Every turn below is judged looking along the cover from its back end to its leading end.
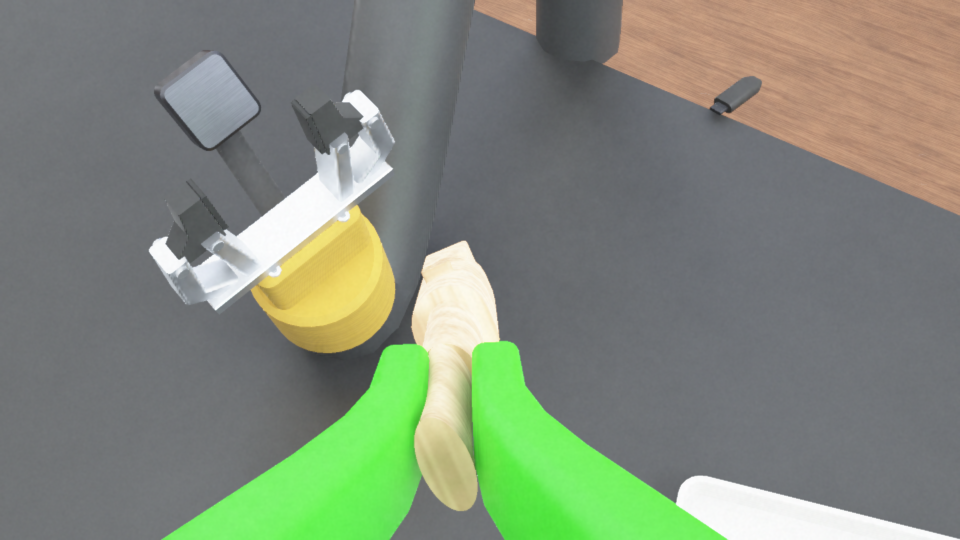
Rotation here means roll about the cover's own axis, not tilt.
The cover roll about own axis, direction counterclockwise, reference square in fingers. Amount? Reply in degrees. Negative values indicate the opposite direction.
21

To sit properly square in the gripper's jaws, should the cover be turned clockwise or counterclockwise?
clockwise
